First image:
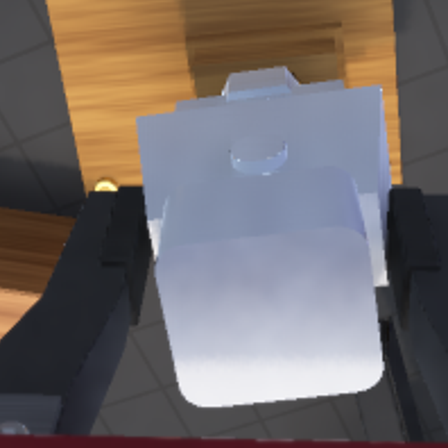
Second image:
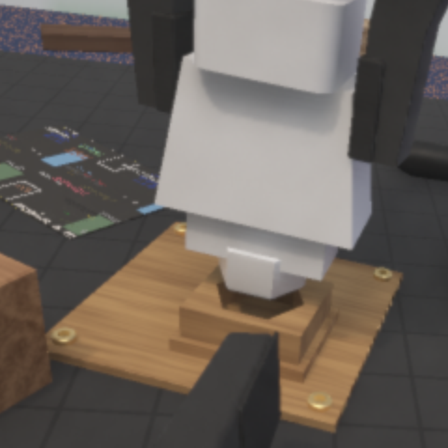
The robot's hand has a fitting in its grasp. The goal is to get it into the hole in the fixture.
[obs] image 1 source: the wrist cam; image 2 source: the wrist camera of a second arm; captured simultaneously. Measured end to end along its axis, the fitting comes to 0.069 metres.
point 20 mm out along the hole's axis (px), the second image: [263, 222]
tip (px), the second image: [261, 277]
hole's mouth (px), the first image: [270, 116]
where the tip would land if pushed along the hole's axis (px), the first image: [264, 103]
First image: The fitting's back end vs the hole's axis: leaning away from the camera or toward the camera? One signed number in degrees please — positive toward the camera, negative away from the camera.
1.8
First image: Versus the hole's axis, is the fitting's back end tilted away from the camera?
no
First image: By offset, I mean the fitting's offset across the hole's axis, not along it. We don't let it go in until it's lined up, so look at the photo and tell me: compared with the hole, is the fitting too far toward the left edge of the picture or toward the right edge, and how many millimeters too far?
Toward the left edge, 1.4 mm
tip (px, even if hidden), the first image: [263, 110]
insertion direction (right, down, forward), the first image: [0.04, -0.39, 0.92]
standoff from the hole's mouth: 3.0 mm
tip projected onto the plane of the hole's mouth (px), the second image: [261, 287]
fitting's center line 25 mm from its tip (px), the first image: [265, 168]
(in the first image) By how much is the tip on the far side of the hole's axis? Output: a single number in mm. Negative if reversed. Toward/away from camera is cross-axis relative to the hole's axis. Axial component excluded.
-3.2
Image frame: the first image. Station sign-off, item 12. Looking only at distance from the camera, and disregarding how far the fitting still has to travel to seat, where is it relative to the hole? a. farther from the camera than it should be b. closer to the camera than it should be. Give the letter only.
b
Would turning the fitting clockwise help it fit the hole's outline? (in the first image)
Yes.
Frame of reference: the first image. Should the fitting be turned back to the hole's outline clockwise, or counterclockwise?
clockwise
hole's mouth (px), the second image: [260, 294]
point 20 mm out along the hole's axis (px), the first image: [270, 164]
